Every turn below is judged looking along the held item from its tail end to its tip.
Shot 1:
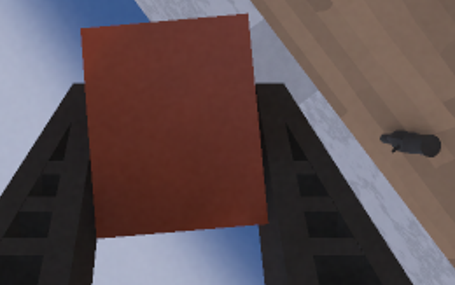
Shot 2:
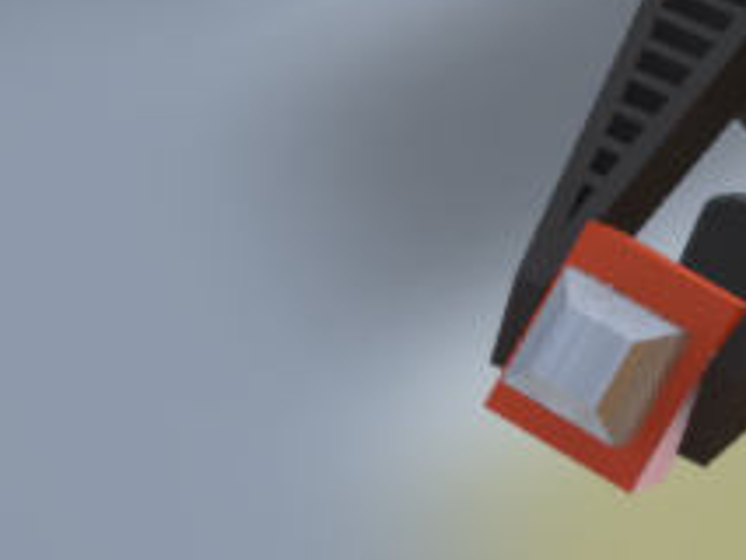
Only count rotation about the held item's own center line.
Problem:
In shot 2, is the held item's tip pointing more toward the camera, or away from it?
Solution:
toward

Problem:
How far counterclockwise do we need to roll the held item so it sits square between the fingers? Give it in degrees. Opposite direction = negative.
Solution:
-5.0
